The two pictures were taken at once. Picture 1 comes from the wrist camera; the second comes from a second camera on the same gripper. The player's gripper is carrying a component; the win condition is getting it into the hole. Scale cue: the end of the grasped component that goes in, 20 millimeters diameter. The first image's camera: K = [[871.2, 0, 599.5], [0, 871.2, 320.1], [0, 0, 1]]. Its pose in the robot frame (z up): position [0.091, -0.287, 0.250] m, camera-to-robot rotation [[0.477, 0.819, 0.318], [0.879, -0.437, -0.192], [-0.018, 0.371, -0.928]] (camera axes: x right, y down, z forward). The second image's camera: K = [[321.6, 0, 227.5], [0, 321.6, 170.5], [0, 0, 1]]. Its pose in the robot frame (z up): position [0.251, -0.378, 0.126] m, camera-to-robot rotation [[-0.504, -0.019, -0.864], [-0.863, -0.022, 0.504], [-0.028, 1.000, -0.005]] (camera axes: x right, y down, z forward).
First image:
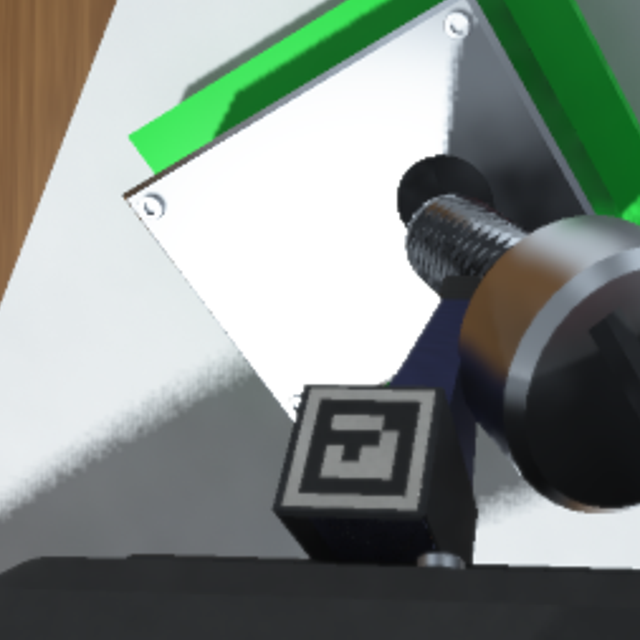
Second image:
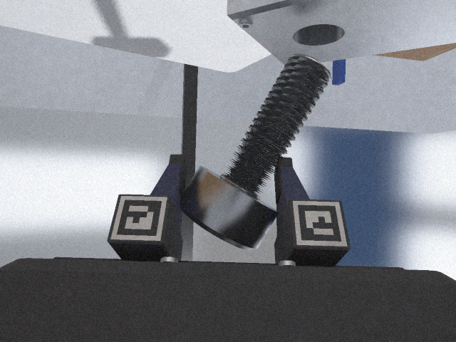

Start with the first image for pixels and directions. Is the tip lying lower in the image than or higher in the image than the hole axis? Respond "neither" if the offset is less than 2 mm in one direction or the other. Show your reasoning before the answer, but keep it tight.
Tip at (450, 240), hole at (444, 203)
Gap along the axis ≈ 14.7 mm
Pushed straight in, it lands at (462, 220)
Its miss has a component of 17.2 px toward the bottom of the picture
Scale that way ≈ 4.5 px/mm
Offset = 17.2 / 4.5 = 3.8 mm
So: lower
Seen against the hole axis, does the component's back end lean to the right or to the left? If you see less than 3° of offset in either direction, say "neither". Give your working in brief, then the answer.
Tip at (450, 240)
50 mm back along its center line: (556, 322)
If it were straight, that would be at (390, 336)
The difference has a component of 159.0 px to the right
At about 6.57 px/mm, that's 159.0 / 6.57 = 24.2 mm
Its back end leans asin(24.2 / 50) = 29° that way, so its tip points to the left
So: right
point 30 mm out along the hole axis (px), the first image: (415, 243)
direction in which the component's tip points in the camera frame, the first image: [-0.47, -0.33, 0.82]
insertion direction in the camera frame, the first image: [0.02, -0.37, 0.93]
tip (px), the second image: (310, 67)
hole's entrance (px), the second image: (318, 35)
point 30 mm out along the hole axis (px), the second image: (316, 105)
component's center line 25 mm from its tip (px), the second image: (280, 119)
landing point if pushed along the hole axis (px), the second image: (311, 31)
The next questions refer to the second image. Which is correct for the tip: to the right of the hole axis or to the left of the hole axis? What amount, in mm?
2.6 mm left
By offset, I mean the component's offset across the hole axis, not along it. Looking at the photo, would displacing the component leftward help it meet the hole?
No
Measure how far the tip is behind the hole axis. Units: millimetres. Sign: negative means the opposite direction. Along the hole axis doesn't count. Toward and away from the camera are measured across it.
-4.5
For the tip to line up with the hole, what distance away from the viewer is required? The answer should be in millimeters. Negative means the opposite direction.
4.5
